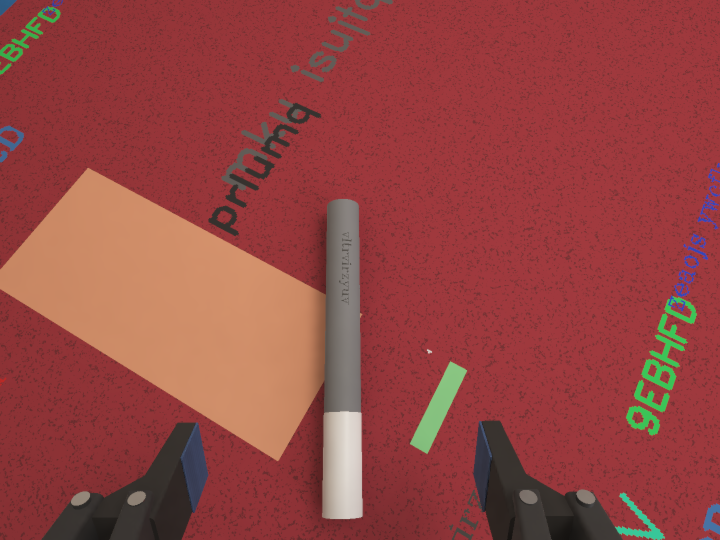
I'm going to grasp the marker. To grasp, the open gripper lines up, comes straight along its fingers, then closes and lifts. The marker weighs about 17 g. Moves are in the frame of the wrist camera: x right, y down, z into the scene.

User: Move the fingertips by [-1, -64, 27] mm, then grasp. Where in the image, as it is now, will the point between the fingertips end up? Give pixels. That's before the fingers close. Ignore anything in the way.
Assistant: [340, 261]

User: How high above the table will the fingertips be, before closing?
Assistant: 48 mm

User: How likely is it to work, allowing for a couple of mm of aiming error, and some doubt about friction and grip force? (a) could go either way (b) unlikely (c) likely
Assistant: b

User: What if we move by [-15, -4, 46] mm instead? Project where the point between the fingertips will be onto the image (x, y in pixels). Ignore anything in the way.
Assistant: [308, 400]

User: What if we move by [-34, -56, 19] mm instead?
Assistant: [252, 282]

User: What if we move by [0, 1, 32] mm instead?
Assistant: [342, 423]

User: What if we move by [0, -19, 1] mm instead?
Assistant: [339, 392]

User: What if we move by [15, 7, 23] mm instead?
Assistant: [379, 444]

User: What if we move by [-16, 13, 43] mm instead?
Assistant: [305, 443]

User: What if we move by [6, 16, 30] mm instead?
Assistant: [358, 460]
